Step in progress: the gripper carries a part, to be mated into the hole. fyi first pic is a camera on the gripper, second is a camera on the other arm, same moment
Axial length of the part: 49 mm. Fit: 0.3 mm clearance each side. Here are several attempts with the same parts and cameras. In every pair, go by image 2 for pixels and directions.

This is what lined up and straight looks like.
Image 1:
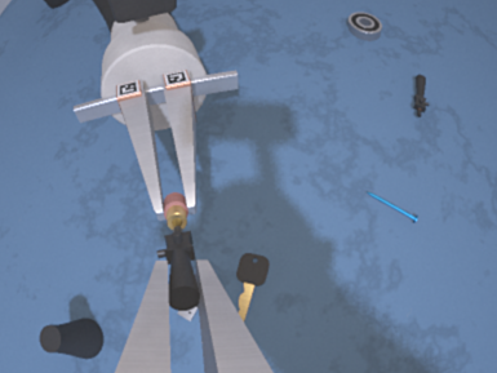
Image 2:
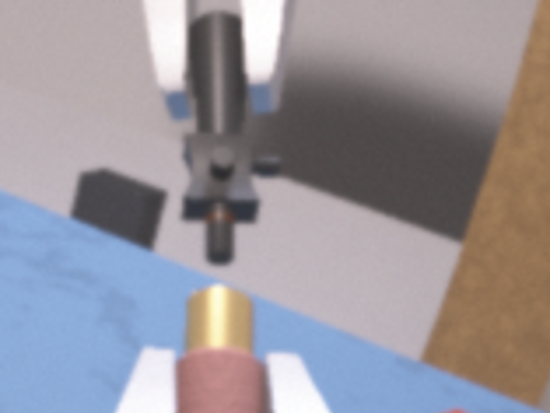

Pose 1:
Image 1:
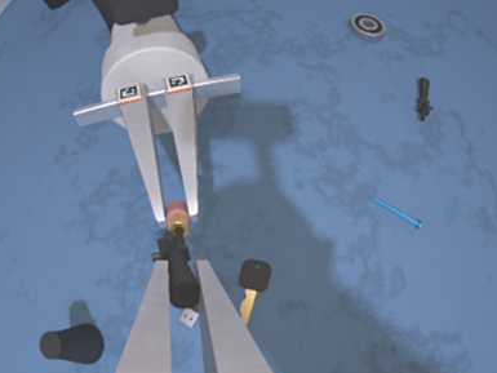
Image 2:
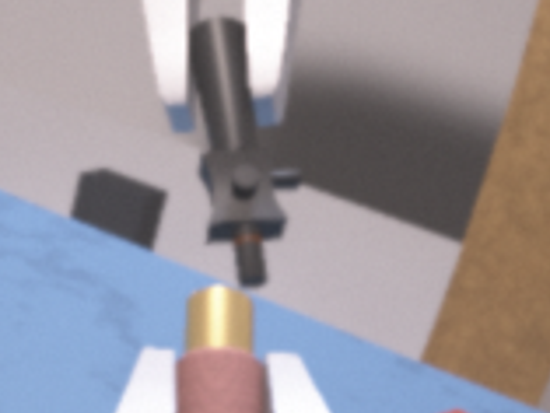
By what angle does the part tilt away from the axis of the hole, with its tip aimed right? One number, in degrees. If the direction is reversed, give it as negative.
6

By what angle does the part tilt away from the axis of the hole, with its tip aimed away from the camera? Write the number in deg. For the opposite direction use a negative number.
3

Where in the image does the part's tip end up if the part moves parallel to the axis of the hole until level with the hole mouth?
(253, 299)

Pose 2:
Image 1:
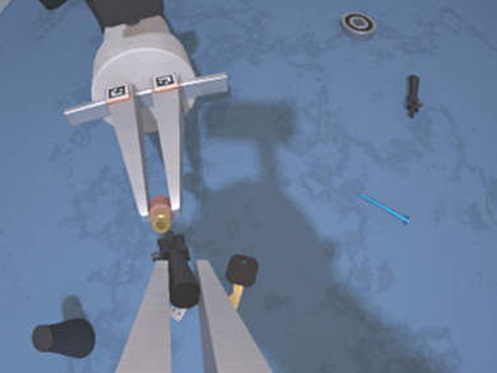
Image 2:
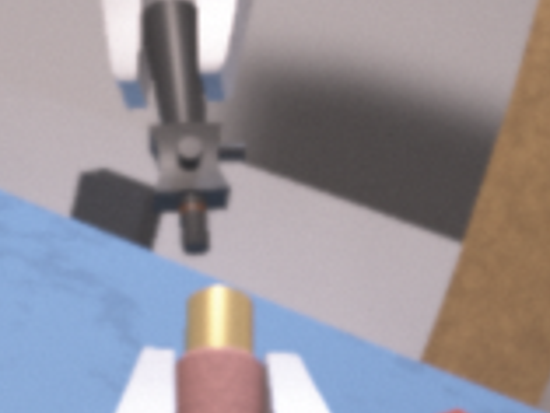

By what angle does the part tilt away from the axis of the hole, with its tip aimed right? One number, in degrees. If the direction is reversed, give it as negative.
6

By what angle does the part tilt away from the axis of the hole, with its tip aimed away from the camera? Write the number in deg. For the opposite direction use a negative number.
3

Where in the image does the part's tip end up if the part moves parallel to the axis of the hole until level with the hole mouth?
(195, 303)

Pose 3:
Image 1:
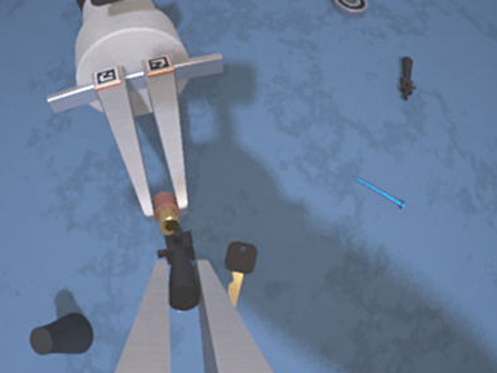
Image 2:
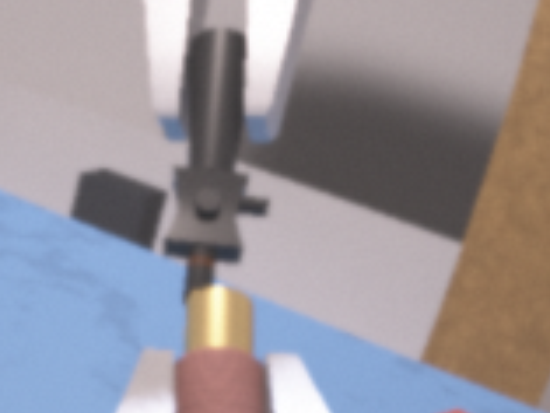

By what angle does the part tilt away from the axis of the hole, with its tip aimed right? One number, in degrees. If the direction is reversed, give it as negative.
-5

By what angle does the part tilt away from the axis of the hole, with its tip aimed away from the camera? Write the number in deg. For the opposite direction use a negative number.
7

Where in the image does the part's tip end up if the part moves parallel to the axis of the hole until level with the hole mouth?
(196, 307)

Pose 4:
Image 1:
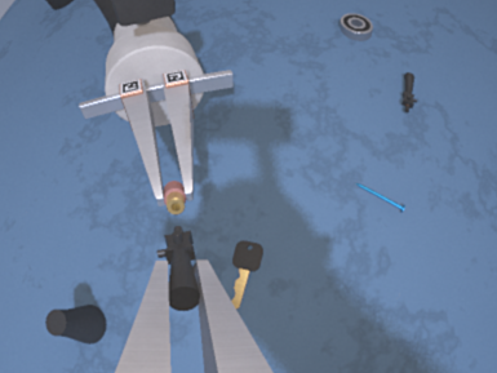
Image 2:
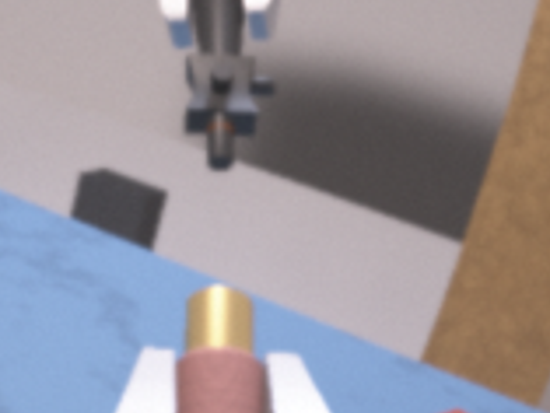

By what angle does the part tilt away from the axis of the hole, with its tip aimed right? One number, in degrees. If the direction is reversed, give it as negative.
0

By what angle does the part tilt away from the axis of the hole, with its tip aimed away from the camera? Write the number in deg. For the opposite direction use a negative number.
0

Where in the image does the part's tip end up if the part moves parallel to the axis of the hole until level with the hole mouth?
(219, 301)

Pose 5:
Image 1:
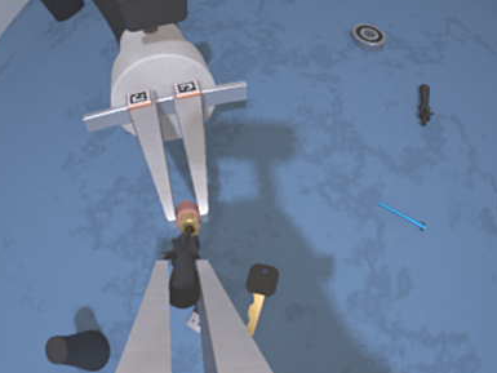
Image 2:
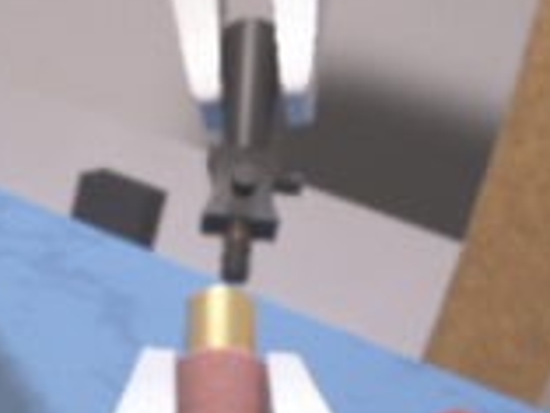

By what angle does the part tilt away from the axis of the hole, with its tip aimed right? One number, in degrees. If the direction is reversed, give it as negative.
-5

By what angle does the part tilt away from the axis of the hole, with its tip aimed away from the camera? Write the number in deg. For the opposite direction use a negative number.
3

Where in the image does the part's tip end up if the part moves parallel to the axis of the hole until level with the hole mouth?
(234, 303)
